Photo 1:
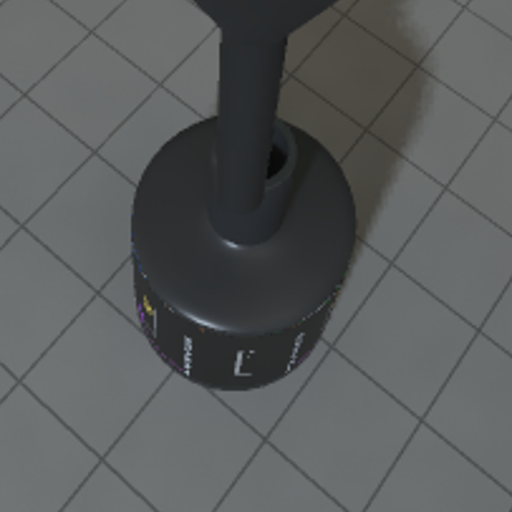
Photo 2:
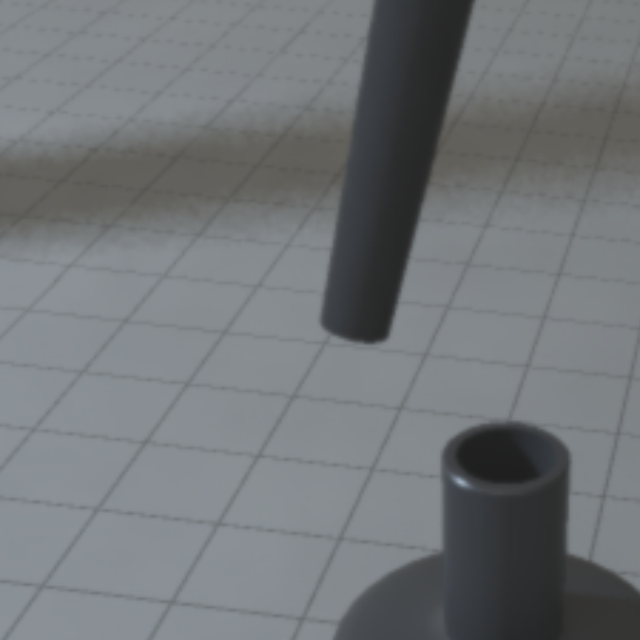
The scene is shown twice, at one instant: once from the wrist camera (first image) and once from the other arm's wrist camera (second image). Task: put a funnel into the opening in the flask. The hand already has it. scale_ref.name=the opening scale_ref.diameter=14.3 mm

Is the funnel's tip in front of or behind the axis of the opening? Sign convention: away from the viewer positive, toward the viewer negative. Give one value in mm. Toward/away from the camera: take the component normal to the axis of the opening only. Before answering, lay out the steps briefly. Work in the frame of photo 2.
Photo 2: tip at (354, 327), opening at (506, 455)
Photo 1: tip at (239, 194), opening at (255, 149)
Let g be the gap along the axis, d the offset away from photo 2's camera, and s the offset to the right in photo 2
s ≈ -19.8 mm
In photo 2 it looks 15.9 mm out along the axis: 0.83 g + 0.56 d + 0.03 s = 15.9
In photo 1 it looks -1.6 mm across the axis (right is positive): -0.96 d + 0.29 s = -1.6
Solving: g = 22.8 mm, d = -4.3 mm
So: -4.3
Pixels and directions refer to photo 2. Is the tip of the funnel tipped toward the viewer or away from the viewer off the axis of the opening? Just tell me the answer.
toward
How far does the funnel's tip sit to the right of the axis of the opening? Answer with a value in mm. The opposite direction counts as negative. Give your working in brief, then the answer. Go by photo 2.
Tip at (354, 327), opening at (506, 455)
Gap along the axis ≈ 22.8 mm
Pushed straight in, it lands at (363, 475)
Its miss has a component of 143.2 px to the left
Scale that way ≈ 7.24 px/mm
Offset = 143.2 / 7.24 = 19.8 mm
So: -19.8
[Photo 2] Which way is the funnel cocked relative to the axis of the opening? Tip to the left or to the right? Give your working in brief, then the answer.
Tip at (354, 327)
30 mm back along its center line: (403, 95)
If it were straight, that would be at (340, 95)
The difference has a component of 62.3 px to the right
At about 8.74 px/mm, that's 62.3 / 8.74 = 7.1 mm
Its back end leans asin(7.1 / 30) = 14° that way, so its tip points to the left
So: left
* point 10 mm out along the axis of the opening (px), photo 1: (258, 127)
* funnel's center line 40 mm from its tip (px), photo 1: (253, 37)
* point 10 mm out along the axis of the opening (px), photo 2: (507, 394)
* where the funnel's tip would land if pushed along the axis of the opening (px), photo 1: (232, 240)
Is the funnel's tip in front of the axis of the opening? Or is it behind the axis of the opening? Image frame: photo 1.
in front
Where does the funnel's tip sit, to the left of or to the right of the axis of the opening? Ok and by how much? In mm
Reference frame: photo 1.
left, 1.8 mm
